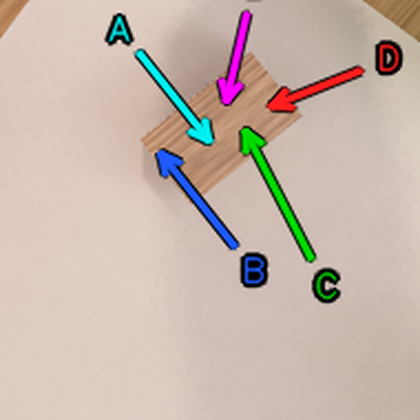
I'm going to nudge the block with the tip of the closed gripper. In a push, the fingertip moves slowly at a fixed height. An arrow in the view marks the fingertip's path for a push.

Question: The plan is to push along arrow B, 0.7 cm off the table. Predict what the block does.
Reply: It slides, and turns clockwise by about 45° (seen from above).
